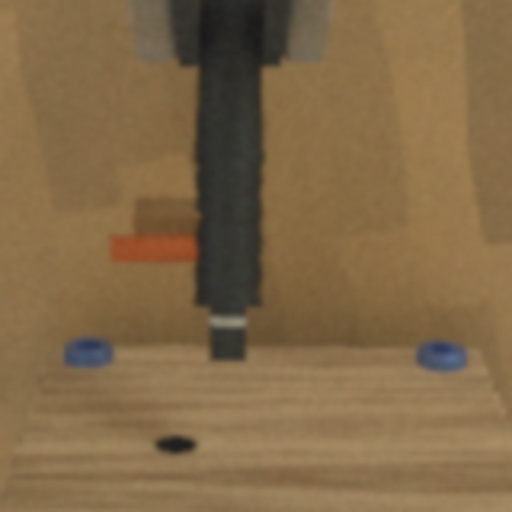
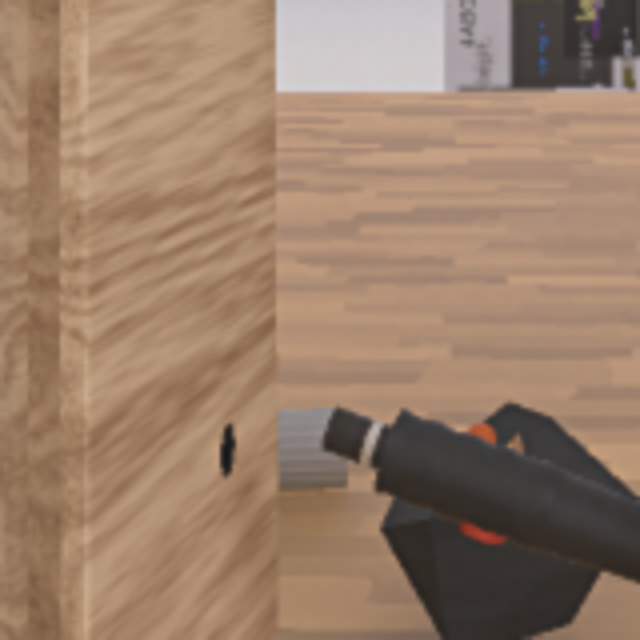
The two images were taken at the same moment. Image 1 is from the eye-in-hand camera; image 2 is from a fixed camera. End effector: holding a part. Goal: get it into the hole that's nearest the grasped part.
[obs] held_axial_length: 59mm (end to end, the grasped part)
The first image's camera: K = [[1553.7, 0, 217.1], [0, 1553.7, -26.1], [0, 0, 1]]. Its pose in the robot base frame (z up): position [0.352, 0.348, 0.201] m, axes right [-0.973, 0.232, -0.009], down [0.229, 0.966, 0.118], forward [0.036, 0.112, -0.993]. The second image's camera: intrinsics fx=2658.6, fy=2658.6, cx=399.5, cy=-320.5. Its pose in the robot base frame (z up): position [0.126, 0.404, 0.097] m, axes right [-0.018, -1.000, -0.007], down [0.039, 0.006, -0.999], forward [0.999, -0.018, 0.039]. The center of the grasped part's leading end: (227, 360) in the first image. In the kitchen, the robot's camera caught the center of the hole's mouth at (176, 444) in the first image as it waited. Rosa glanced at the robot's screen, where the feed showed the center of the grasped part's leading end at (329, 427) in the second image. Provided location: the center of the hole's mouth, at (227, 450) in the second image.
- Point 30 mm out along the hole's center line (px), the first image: (177, 180)
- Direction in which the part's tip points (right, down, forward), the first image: [-0.01, 0.98, -0.18]
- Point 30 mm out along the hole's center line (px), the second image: (548, 466)
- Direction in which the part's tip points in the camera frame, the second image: [-0.93, -0.28, 0.22]
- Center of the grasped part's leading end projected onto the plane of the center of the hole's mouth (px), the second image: (209, 422)
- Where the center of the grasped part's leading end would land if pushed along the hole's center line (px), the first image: (226, 460)
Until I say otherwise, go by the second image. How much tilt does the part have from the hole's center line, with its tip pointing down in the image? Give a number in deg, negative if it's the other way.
-17
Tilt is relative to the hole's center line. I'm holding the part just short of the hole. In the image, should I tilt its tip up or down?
Down
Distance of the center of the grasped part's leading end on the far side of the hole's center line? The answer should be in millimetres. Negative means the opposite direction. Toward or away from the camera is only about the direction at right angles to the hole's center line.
-6.4
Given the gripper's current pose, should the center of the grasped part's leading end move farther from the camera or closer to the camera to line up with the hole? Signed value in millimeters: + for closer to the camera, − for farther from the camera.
-6.4
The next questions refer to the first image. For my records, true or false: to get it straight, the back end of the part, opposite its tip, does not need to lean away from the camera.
True
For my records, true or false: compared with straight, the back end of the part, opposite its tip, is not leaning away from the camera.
False
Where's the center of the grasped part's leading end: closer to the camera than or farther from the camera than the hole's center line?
Closer
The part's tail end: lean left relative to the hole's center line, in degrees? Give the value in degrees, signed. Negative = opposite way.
0
